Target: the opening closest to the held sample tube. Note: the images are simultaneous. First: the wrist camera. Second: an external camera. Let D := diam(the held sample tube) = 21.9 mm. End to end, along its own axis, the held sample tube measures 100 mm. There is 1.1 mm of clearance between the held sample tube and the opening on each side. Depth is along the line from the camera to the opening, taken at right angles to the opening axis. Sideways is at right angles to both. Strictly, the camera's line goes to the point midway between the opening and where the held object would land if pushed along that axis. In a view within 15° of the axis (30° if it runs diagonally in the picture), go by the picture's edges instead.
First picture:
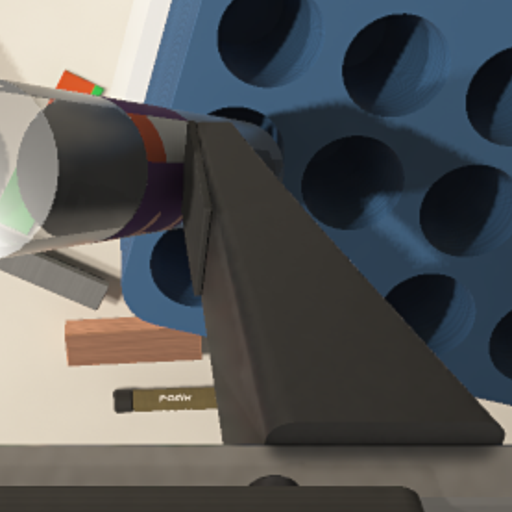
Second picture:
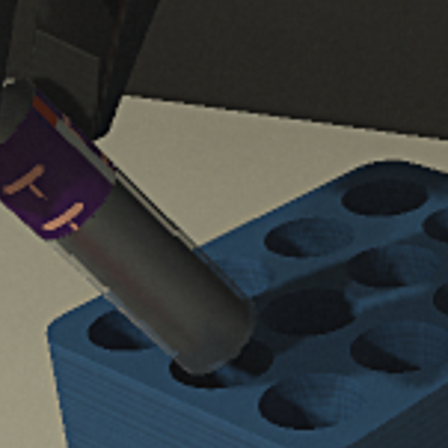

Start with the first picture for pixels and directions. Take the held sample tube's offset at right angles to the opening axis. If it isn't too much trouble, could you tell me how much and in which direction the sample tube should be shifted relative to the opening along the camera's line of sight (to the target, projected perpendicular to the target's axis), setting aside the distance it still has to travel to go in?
1 mm toward the camera

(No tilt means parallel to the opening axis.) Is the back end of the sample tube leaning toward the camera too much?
Yes

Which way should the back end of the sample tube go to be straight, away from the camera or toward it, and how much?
Away from the camera, 30 degrees.

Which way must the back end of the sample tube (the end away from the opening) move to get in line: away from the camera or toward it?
Away from the camera

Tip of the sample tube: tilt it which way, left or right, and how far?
16° to the left

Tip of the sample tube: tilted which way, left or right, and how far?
16° to the right
